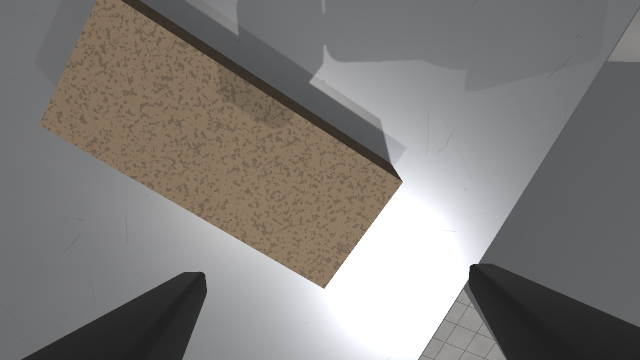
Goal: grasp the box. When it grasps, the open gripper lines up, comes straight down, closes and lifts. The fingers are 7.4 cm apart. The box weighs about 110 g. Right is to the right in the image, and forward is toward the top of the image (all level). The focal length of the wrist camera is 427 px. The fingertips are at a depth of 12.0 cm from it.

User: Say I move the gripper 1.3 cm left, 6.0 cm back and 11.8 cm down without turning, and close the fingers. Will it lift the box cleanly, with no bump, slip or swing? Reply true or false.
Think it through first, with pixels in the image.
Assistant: Open fingertips: (242, 270) and (368, 266)
Their height above the table: 1.9 cm
Way in: clear.
The fingers overlap it by 1.8 cm from their tips.
They only catch its edge, so the first finger pushes it aside.
Answer: false
